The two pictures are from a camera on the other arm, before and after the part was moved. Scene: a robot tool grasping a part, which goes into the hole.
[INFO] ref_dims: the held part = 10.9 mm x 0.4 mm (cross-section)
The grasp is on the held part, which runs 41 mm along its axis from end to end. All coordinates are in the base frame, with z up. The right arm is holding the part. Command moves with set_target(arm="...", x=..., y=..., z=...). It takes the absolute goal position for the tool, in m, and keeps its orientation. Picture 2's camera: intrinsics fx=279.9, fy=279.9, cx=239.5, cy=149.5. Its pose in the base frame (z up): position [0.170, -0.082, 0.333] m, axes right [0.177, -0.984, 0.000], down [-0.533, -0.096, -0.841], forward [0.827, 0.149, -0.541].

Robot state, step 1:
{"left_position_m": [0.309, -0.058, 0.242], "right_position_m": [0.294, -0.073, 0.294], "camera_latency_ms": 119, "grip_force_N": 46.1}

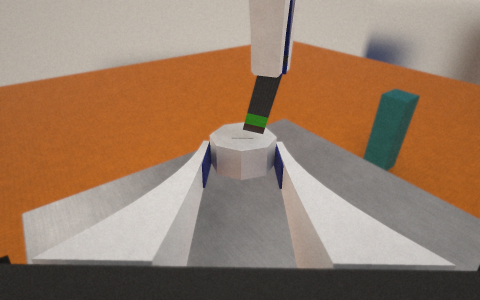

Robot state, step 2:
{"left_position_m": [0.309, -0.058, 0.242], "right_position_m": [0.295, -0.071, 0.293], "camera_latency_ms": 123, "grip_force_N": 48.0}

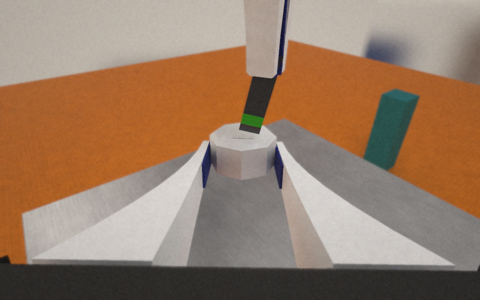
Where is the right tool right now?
[0.295, -0.071, 0.293]
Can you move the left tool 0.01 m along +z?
set_target(arm="left", x=0.309, y=-0.058, z=0.252)
